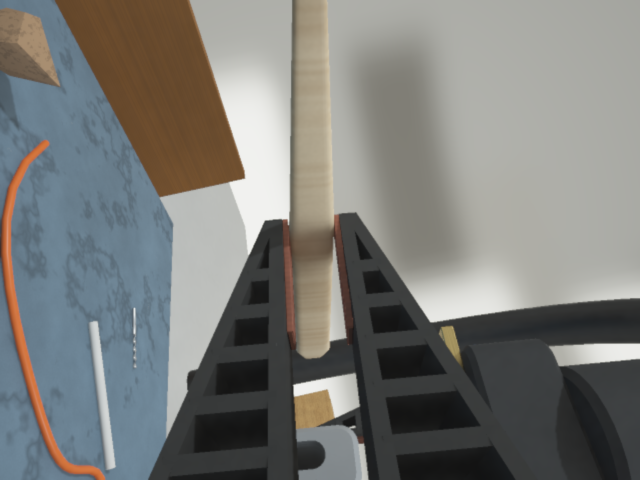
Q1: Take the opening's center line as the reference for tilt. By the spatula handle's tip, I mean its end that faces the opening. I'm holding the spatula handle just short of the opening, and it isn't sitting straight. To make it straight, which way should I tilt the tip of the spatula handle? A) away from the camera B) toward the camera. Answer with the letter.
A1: A
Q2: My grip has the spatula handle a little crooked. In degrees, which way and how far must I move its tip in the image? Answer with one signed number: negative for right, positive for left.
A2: -3.7°
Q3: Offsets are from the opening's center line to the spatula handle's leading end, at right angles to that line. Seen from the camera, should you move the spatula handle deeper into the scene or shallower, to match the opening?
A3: Shallower
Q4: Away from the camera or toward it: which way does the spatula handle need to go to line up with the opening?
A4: toward
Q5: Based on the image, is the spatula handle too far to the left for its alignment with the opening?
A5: No
